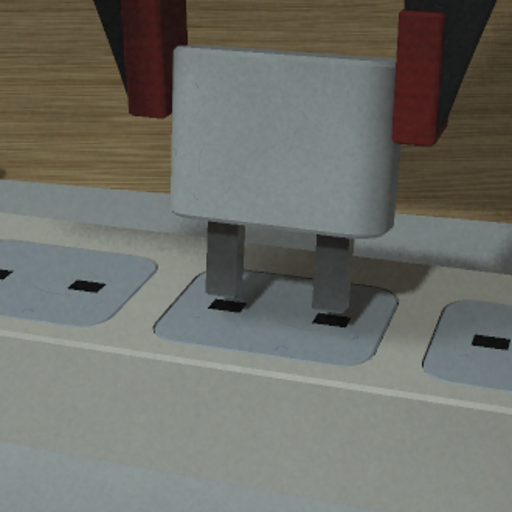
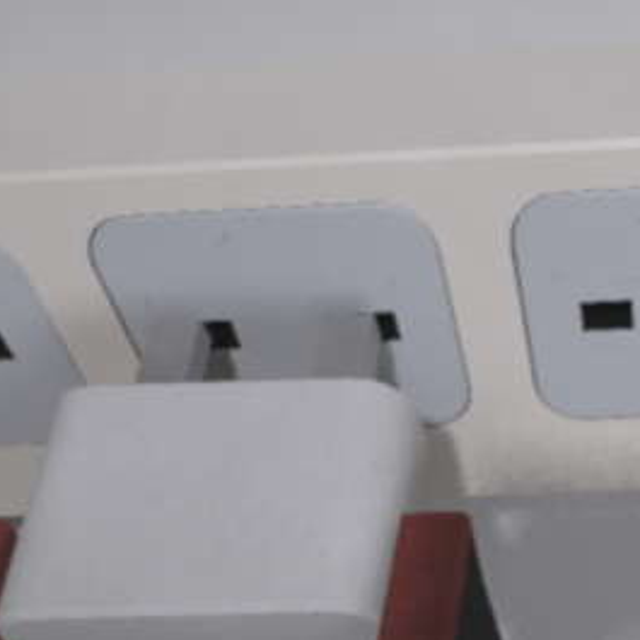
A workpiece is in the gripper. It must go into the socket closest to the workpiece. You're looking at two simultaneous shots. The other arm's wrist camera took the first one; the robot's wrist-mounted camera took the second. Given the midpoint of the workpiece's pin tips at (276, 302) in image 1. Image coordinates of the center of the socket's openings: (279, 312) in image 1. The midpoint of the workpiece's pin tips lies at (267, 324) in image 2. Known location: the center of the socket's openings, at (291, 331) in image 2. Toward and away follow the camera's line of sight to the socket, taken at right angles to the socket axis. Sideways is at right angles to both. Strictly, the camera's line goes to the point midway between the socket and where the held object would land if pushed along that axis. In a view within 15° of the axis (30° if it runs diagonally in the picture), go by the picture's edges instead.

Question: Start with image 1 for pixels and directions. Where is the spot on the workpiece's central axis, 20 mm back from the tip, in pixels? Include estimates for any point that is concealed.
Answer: (282, 199)

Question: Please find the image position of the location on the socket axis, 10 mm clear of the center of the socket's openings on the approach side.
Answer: (279, 267)

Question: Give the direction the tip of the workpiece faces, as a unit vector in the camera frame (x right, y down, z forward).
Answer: [-0.06, 0.93, 0.36]

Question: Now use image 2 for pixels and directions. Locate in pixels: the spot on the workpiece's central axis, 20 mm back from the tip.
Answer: (243, 451)

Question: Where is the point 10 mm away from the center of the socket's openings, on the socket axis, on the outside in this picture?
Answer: (275, 379)

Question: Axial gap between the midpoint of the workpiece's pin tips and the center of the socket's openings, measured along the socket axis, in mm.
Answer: 4.6 mm

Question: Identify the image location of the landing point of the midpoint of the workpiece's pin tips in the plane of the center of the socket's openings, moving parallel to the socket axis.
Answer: (274, 303)

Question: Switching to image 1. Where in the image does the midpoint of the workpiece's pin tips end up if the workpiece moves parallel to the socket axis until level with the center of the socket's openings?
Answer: (276, 323)

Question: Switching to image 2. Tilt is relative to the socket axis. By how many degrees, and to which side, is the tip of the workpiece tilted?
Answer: 6° to the left

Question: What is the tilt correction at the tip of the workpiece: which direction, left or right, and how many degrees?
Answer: Right, 6°

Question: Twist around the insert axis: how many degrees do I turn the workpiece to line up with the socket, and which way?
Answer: 2°, counterclockwise

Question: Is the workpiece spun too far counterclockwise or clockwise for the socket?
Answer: Clockwise

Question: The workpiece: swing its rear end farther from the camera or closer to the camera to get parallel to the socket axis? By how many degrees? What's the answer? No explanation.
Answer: 10° closer

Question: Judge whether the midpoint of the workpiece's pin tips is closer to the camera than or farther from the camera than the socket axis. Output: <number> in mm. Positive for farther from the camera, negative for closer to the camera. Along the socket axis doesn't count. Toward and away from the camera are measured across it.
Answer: -3.4

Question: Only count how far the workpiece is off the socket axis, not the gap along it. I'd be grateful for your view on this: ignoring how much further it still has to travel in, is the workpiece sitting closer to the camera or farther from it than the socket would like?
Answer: closer

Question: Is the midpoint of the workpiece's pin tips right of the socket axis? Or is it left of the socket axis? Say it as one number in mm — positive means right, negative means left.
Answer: -3.1
